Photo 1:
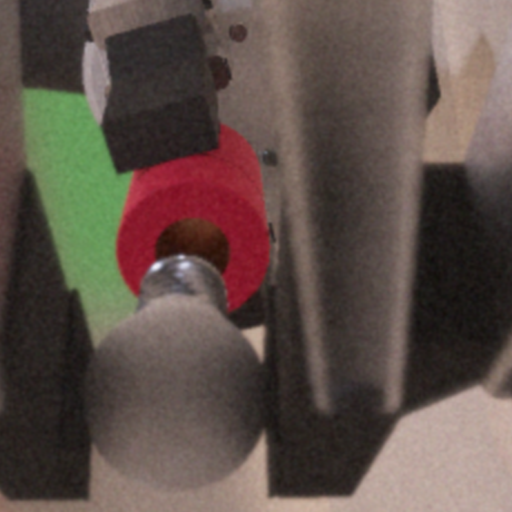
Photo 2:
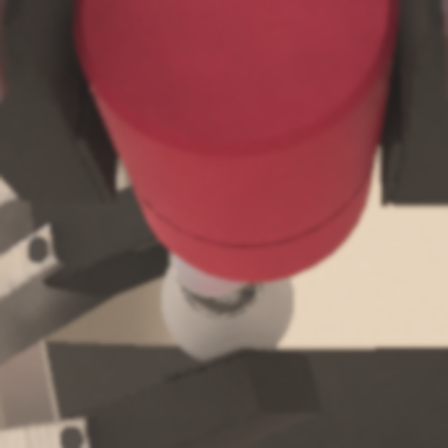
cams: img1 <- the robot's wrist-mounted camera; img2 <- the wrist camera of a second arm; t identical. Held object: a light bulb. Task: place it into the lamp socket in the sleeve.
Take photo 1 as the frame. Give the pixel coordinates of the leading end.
(183, 293)
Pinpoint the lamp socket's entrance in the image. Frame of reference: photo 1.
(192, 253)
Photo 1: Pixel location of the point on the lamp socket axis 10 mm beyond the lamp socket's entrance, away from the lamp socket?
(190, 280)
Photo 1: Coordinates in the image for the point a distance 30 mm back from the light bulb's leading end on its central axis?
(173, 425)
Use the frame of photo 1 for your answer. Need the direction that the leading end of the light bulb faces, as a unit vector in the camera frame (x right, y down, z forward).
[-0.02, -0.51, 0.86]
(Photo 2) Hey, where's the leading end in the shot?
(214, 254)
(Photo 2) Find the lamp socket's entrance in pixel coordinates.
(254, 170)
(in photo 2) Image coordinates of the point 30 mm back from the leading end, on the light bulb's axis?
(230, 308)
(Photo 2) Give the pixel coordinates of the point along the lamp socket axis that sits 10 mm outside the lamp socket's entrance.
(258, 201)
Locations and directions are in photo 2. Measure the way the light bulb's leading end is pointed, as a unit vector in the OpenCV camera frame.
[0.01, -0.47, -0.88]
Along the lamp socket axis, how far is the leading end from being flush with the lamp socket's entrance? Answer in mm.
27.6 mm
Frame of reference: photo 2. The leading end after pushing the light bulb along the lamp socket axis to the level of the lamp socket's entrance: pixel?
(193, 181)
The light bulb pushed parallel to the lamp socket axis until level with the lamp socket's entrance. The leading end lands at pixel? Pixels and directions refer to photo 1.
(189, 215)
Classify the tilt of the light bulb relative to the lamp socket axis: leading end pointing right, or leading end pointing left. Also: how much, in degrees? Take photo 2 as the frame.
0°
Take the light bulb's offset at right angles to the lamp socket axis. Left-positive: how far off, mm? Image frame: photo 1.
0.9 mm
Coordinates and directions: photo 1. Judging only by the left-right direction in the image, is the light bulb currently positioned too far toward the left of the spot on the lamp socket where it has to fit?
Yes
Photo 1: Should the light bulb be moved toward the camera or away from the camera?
away from the camera
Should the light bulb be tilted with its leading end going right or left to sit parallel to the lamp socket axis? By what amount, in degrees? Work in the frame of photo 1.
0°
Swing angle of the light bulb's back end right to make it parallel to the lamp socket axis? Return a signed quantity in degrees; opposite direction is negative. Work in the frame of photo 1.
0
